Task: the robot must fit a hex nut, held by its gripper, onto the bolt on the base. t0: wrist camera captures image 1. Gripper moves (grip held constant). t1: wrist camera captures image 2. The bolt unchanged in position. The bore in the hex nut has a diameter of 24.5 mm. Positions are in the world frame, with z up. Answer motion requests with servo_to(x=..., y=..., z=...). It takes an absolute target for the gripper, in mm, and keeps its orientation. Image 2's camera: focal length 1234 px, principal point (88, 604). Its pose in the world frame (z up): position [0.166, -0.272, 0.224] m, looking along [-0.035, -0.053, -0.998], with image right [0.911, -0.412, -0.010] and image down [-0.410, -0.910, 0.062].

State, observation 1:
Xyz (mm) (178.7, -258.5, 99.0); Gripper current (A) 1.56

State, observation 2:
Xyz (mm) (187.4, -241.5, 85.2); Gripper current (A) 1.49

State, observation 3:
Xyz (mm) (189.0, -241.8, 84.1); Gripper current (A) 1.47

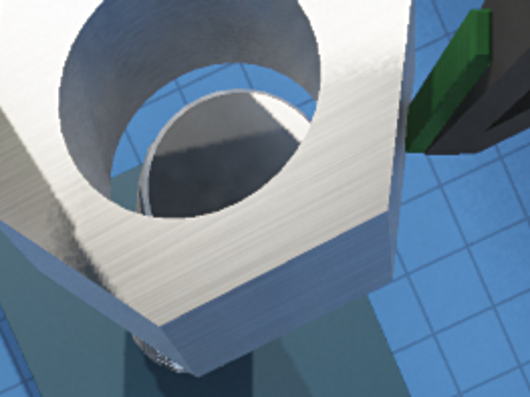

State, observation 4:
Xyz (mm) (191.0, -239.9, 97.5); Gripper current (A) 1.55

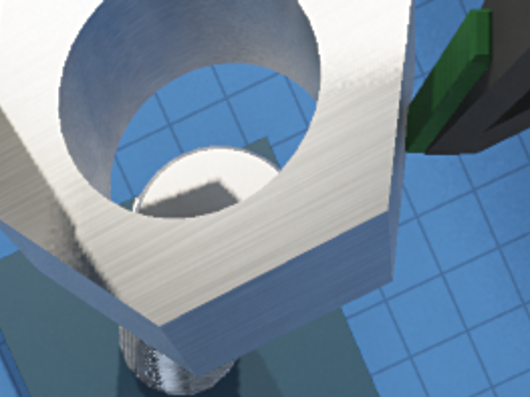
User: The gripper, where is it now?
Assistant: (191.0, -239.9, 97.5)
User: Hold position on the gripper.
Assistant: servo_to(x=191.0, y=-239.9, z=97.5)
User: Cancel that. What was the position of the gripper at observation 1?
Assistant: (178.7, -258.5, 99.0)
